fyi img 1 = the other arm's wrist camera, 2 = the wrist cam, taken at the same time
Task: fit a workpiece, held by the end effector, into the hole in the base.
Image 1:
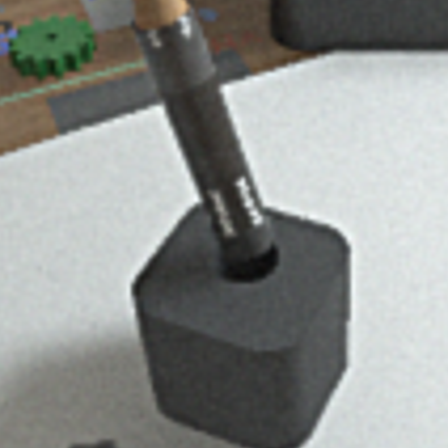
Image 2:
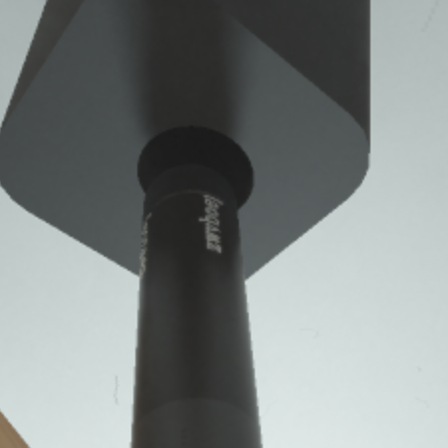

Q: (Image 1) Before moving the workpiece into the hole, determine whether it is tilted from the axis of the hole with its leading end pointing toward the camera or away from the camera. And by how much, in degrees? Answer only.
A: toward, 6°
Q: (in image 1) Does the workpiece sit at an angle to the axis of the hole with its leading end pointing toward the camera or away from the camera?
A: toward
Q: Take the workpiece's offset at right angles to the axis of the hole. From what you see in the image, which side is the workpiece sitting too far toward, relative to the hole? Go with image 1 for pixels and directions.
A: The right
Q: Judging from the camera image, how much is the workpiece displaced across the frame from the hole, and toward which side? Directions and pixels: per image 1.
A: 1.3 mm toward the right
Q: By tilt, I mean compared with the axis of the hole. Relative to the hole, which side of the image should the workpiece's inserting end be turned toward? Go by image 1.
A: Left
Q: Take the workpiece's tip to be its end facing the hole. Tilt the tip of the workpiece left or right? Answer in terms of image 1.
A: Left
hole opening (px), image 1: (244, 258)
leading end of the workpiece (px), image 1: (248, 244)
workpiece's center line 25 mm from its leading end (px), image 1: (219, 169)
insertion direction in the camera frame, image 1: [-0.08, 0.74, 0.67]
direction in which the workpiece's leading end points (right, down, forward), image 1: [0.17, 0.76, 0.62]
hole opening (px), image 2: (195, 177)
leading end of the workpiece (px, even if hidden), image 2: (190, 205)
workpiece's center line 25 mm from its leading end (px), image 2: (192, 300)
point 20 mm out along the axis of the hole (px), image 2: (180, 270)
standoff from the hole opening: 5.1 mm
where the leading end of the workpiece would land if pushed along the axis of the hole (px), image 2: (193, 183)
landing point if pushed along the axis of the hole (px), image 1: (249, 258)
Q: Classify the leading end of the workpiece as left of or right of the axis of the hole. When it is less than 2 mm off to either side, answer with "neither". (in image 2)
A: neither
